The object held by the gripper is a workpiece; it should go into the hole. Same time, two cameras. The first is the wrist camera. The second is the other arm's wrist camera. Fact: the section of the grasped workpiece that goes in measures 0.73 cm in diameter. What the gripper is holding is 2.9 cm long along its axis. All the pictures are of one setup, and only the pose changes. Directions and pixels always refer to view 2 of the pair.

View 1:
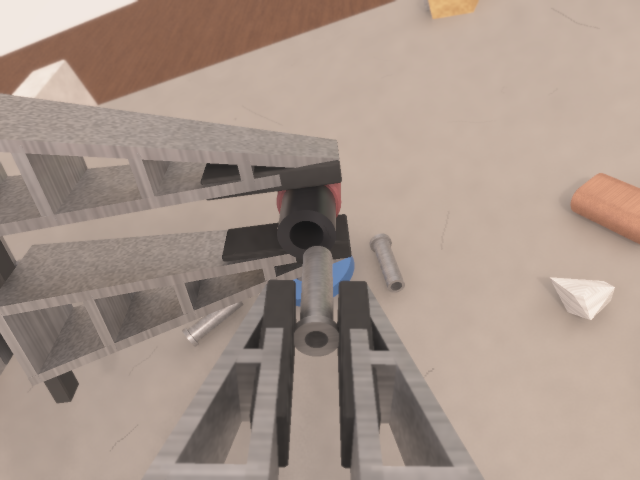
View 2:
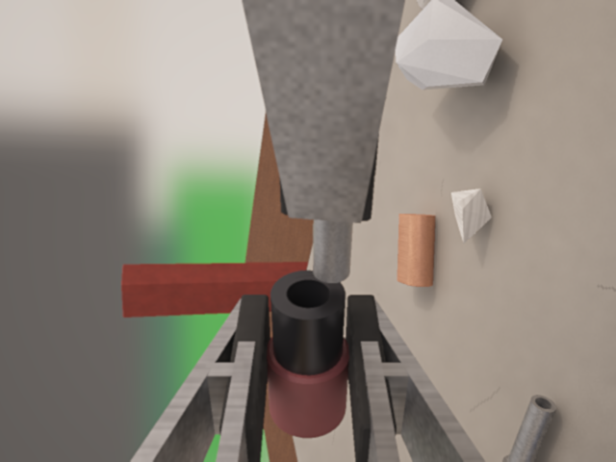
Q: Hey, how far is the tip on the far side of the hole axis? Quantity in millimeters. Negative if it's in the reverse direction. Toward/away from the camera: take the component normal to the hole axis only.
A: 2.4

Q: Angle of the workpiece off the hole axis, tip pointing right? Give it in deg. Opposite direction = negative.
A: 0
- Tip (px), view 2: x=331, y=271
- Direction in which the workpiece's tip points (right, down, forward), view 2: [0.00, 0.84, 0.55]
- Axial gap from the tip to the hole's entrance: 3.8 mm

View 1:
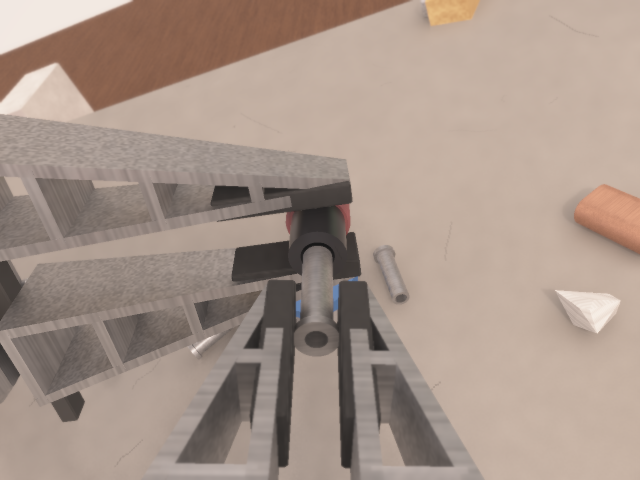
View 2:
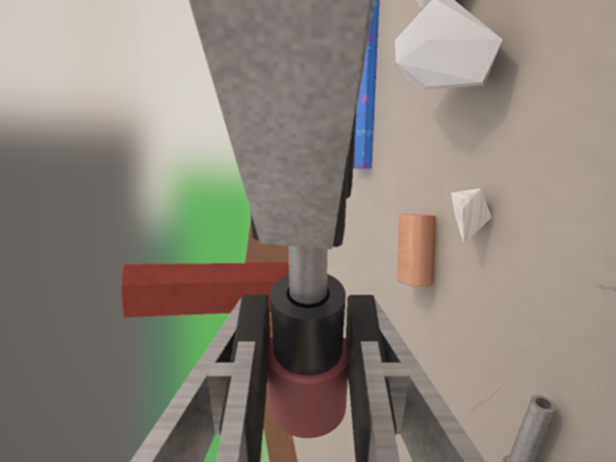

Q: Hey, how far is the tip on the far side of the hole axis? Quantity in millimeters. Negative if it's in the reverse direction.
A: 0.0

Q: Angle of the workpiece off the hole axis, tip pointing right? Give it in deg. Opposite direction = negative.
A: 0
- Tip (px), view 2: x=308, y=291
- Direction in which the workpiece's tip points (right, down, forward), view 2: [0.00, 0.83, 0.56]
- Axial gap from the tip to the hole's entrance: 0.6 mm

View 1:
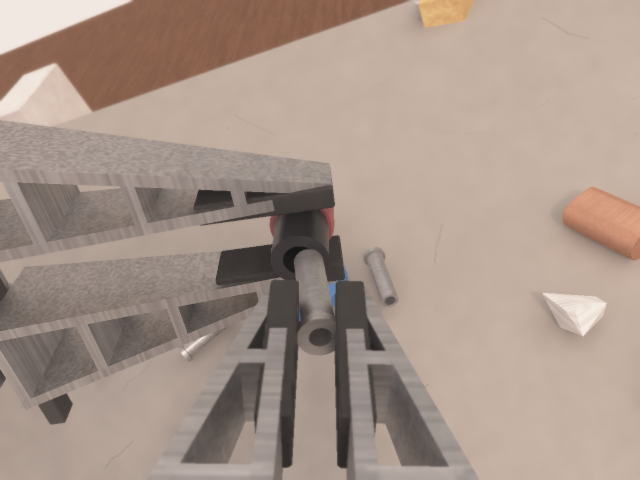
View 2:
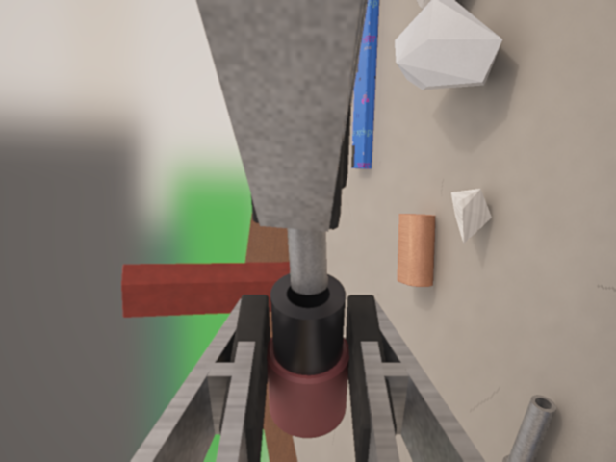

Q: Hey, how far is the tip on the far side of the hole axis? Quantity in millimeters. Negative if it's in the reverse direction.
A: 2.2

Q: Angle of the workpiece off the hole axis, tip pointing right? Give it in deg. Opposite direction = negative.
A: 2
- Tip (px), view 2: x=309, y=284
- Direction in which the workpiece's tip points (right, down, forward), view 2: [0.04, 0.89, 0.46]
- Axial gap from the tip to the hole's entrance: 0.6 mm

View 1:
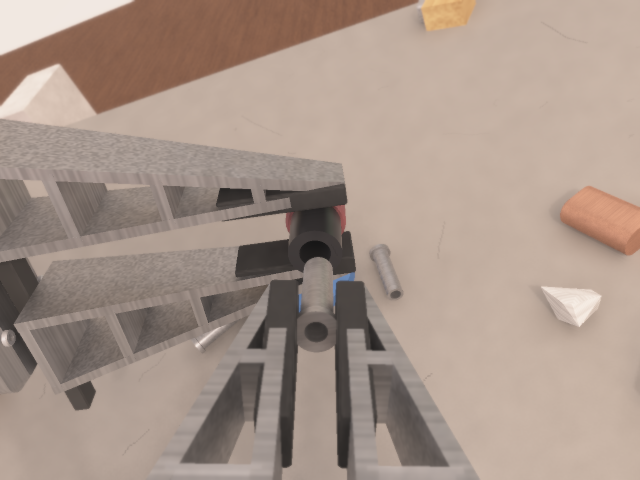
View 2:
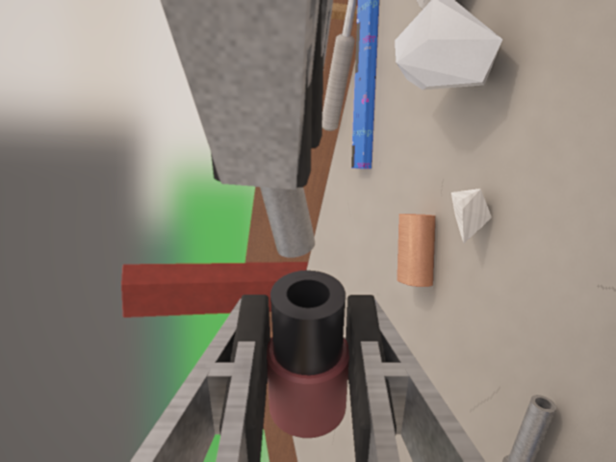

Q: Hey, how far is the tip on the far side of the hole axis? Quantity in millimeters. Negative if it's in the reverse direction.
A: 1.3

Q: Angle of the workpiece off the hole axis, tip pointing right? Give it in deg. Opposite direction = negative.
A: 11
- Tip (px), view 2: x=296, y=245
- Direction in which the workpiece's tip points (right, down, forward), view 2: [0.19, 0.83, 0.53]
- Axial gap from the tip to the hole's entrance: 10.7 mm

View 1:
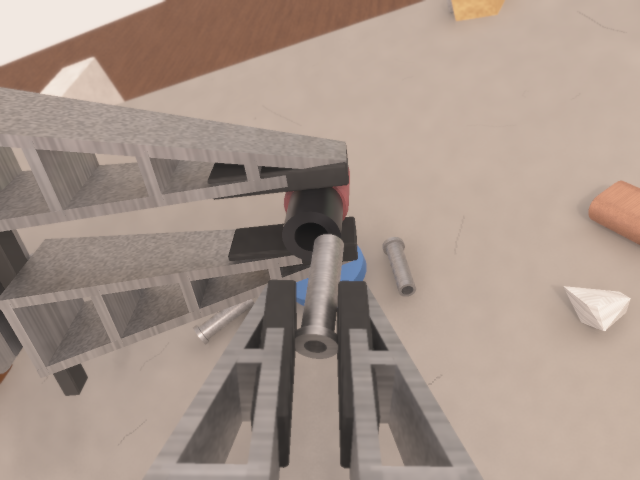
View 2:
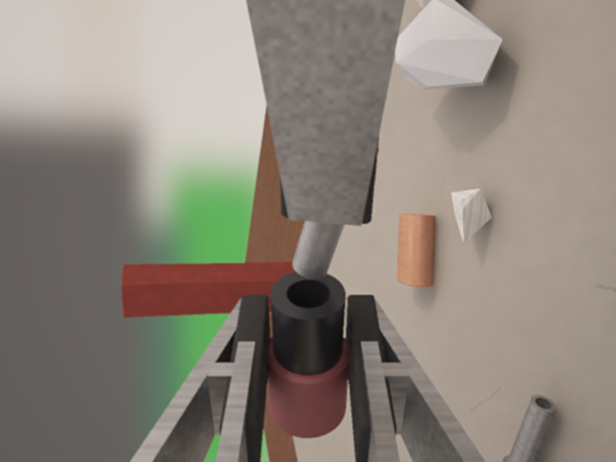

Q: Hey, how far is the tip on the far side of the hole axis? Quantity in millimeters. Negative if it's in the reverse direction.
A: 4.6

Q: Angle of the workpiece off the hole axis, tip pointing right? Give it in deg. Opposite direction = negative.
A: -13
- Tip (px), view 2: x=310, y=266
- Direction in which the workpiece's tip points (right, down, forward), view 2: [-0.24, 0.76, 0.61]
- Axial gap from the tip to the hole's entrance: 3.2 mm

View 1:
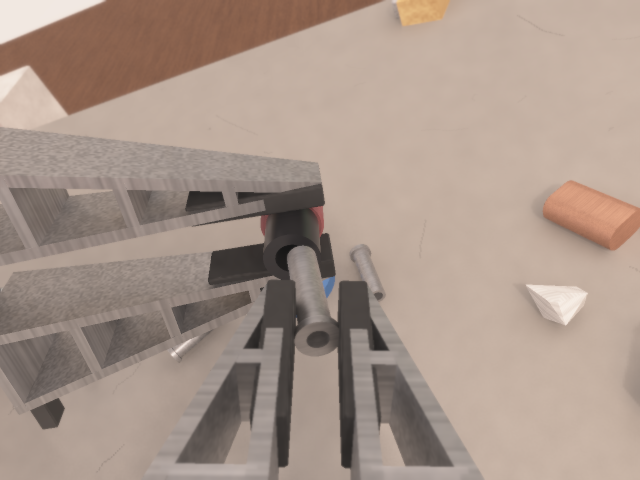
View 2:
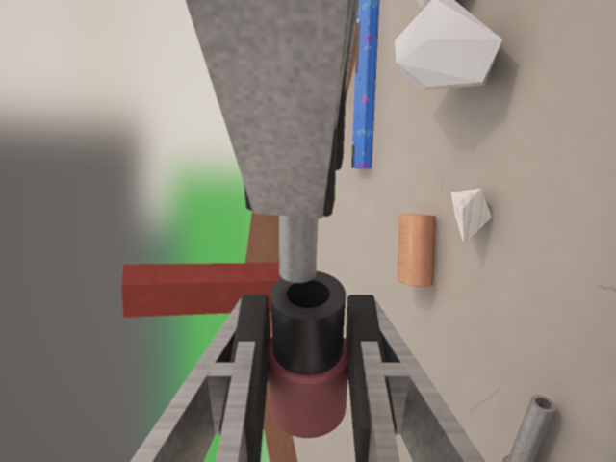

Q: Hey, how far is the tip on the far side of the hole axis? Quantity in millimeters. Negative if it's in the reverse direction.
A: 2.8

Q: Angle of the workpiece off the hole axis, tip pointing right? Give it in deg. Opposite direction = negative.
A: -1
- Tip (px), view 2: x=297, y=272
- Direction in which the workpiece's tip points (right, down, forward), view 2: [-0.02, 0.88, 0.47]
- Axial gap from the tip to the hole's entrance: 3.1 mm
